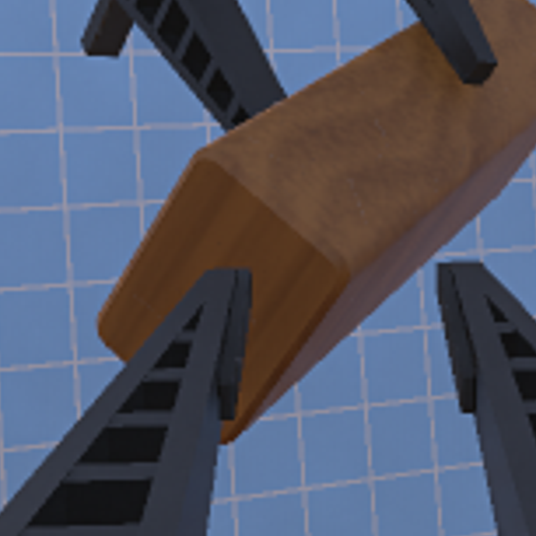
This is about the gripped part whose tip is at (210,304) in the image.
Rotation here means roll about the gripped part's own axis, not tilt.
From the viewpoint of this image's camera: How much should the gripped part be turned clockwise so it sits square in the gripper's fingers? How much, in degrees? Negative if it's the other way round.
-3
